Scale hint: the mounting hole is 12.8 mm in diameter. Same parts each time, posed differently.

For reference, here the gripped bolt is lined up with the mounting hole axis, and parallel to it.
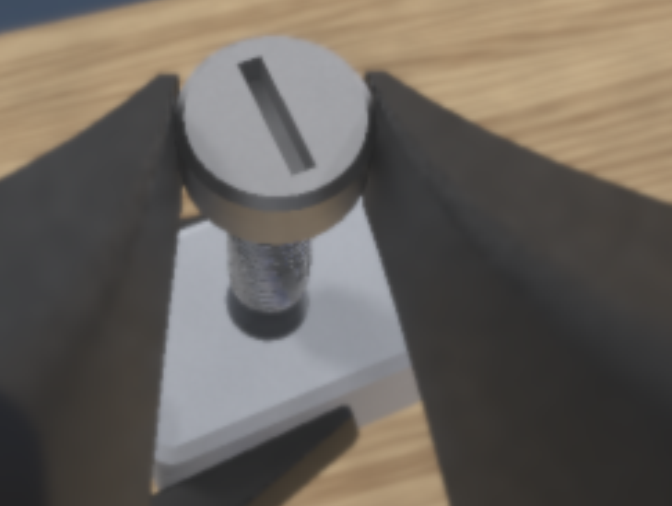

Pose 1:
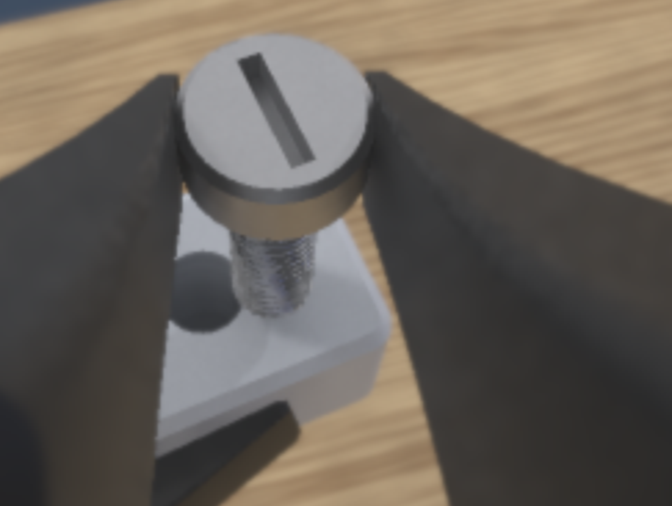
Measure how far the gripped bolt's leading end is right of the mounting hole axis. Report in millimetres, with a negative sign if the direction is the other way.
+10.2
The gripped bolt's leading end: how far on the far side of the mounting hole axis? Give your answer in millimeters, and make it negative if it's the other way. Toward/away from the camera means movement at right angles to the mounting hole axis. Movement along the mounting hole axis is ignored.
0.0
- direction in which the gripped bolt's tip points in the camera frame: [0.02, 0.61, 0.79]
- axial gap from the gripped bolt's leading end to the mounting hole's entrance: 3.2 mm

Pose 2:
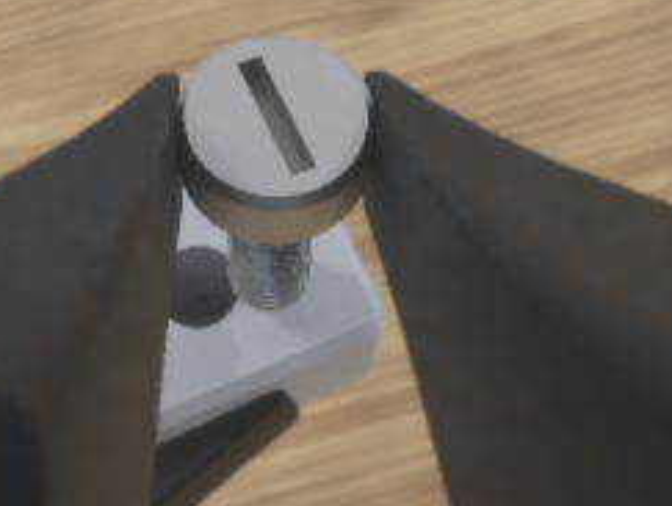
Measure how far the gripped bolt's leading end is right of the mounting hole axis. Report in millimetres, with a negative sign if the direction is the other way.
+10.6
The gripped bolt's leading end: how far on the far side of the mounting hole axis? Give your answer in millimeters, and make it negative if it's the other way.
-2.1
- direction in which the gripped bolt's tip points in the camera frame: [0.01, 0.58, 0.81]
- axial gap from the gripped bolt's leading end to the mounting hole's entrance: 5.9 mm
